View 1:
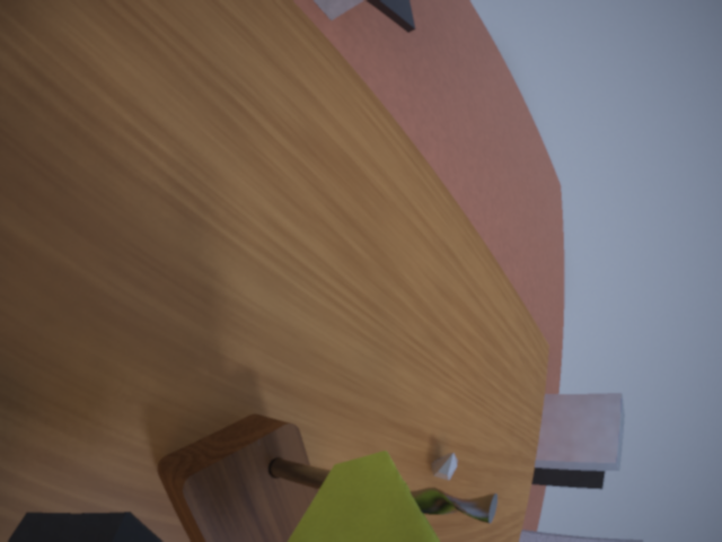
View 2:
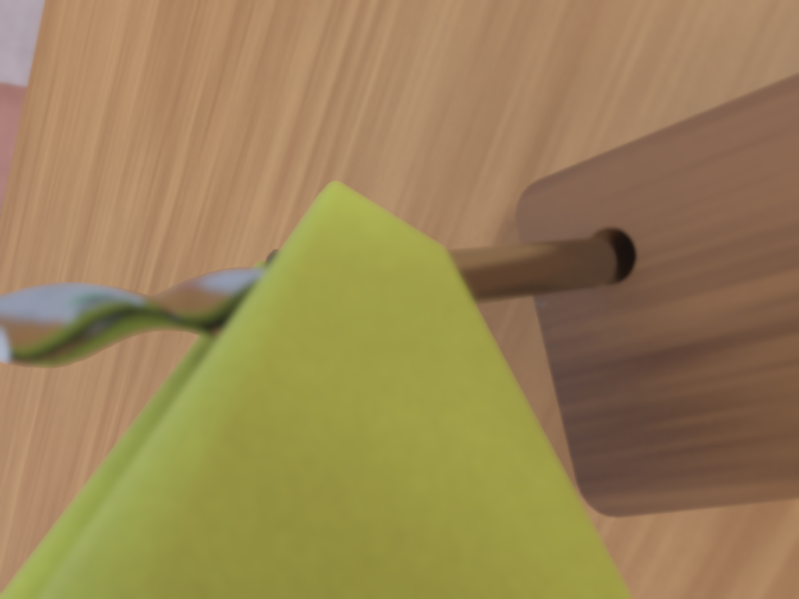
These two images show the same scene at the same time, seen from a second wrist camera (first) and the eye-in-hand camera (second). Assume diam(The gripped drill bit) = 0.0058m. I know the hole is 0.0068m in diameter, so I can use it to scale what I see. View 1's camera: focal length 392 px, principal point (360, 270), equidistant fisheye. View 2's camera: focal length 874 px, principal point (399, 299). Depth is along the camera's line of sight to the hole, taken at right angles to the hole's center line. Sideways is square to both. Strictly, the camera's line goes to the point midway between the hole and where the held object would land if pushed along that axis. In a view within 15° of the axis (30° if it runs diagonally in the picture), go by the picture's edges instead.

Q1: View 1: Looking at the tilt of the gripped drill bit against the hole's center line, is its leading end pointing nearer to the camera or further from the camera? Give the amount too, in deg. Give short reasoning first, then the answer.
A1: Leading end at (278, 467)
50 mm back along its center line: (412, 497)
If it were straight, that would be at (424, 514)
The difference has a component of 14.5 px nearer to the camera
At about 2.27 px/mm, that's 14.5 / 2.27 = 6.4 mm
Its rear end leans asin(6.4 / 50) = 7° that way, so its leading end points further from the camera
=> 7° further
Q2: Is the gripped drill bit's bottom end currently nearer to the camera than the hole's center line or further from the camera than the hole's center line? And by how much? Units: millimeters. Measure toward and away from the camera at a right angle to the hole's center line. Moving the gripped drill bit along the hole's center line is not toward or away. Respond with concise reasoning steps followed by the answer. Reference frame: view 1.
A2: View 1: leading end at (278, 467), hole at (277, 467)
View 2: leading end at (597, 261), hole at (609, 256)
Let g be the gap along the axis, d the offset away from view 1's camera, and s the offset downward in view 1
s ≈ -0.2 mm
In view 1 it looks 0.3 mm out along the axis: 0.65 g + 0.76 d = 0.3
In view 2 it looks 1.3 mm out along the axis: 0.46 g - 0.43 d - 0.78 s = 1.3
Solving: g = 1.6 mm, d = -1.0 mm
=> 1.0 mm nearer
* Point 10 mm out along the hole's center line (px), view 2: (566, 254)
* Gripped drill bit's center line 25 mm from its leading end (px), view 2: (451, 278)
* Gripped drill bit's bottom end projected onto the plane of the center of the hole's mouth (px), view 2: (604, 261)
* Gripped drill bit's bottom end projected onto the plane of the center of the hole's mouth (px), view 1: (275, 466)
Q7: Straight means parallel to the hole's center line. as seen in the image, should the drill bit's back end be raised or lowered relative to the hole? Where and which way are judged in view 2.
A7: it should be raised.
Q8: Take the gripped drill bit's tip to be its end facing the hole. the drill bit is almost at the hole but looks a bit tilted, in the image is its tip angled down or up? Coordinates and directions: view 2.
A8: its tip is angled up.
